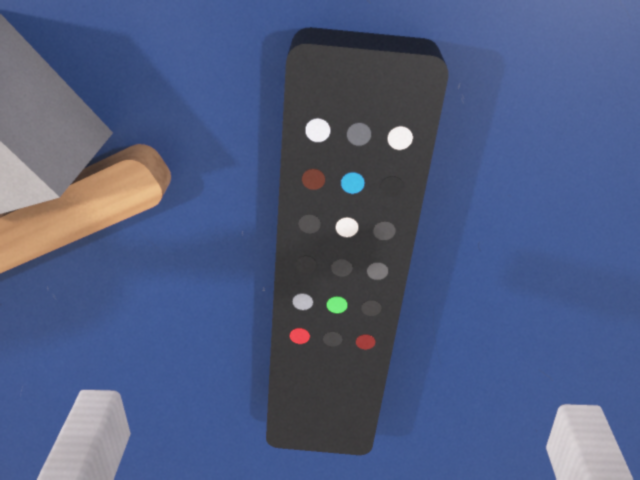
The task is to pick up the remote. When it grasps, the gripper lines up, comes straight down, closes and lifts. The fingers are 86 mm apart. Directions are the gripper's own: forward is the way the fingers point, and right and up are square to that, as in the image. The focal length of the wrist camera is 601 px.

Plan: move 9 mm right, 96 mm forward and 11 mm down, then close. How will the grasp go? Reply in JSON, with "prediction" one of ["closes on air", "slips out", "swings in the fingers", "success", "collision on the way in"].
{"prediction": "success"}
